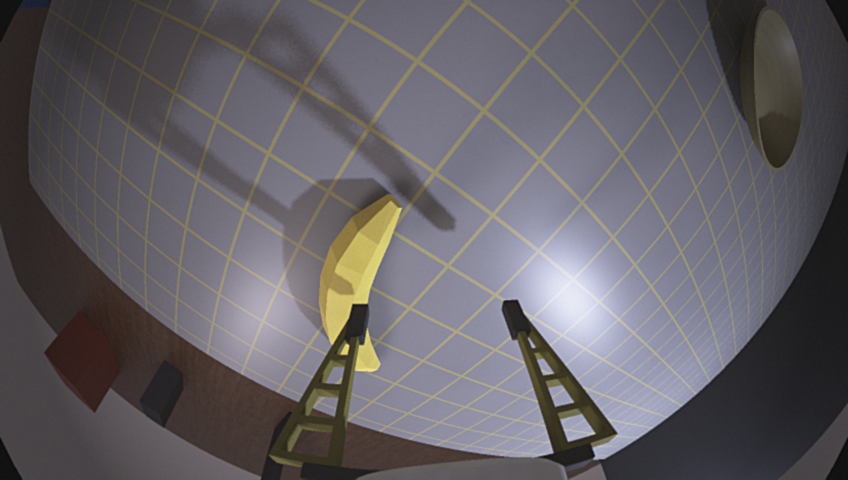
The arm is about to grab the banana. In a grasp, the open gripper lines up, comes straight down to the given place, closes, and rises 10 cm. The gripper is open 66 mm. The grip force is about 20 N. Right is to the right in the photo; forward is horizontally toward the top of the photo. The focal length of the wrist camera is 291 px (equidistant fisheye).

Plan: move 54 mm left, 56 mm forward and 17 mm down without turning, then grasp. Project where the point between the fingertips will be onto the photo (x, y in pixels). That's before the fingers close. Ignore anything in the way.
[319, 189]

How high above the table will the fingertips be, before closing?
13 mm

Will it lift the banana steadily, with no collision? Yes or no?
No

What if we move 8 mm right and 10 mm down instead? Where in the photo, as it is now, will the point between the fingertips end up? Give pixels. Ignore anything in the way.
[450, 294]

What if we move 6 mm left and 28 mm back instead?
[423, 345]

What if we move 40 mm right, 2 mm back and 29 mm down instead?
[500, 275]
